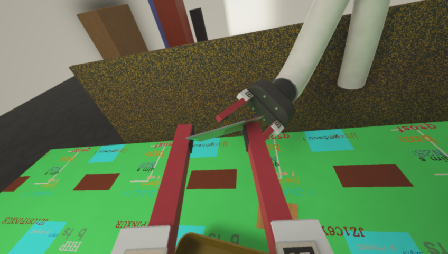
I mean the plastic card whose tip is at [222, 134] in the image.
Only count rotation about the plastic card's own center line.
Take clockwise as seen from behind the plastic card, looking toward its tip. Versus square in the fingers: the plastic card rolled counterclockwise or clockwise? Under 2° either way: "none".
counterclockwise
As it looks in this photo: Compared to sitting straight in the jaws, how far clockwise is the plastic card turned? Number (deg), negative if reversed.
-14.6
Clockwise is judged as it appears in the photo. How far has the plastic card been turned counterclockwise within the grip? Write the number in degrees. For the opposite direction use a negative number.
14.6
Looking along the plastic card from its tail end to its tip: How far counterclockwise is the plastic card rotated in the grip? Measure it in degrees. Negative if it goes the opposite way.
14.6
